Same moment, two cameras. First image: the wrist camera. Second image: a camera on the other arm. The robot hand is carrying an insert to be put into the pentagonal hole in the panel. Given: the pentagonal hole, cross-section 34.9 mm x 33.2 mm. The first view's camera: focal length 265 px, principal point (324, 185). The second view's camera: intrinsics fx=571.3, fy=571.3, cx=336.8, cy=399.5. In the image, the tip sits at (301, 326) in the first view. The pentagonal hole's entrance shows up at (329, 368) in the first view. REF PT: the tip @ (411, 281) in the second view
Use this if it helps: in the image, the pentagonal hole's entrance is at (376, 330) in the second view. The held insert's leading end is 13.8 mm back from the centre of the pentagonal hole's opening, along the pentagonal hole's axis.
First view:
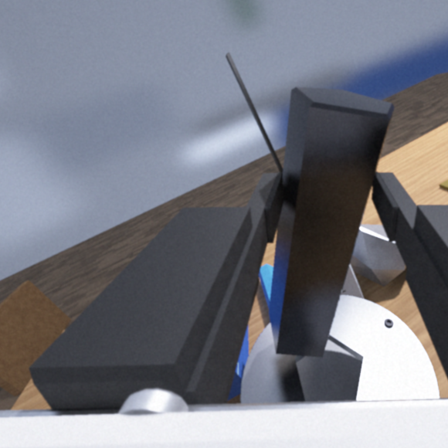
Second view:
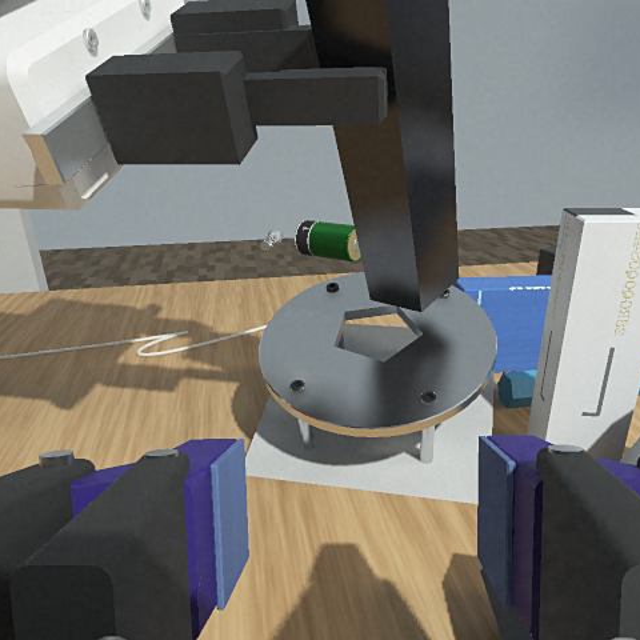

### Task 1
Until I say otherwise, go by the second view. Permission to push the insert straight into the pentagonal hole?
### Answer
Not yet. Tilt the insert's rear end 6° right and 9° to the far side, pivoting on its tip. Shift the insert 14 mm left and 12 mm to the near side. Then push it straight in.
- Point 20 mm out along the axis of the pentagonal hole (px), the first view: (330, 340)
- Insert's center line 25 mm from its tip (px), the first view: (307, 293)
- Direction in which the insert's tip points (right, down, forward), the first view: [-0.16, 0.87, 0.47]
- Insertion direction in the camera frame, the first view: [0.00, 0.92, 0.40]
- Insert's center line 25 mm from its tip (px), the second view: (405, 230)
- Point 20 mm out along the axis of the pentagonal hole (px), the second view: (374, 288)
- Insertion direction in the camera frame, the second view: [0.09, 0.68, 0.72]
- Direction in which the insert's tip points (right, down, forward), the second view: [0.20, 0.56, 0.80]
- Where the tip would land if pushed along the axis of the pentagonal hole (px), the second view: (411, 310)
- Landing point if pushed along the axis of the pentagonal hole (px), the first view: (301, 345)
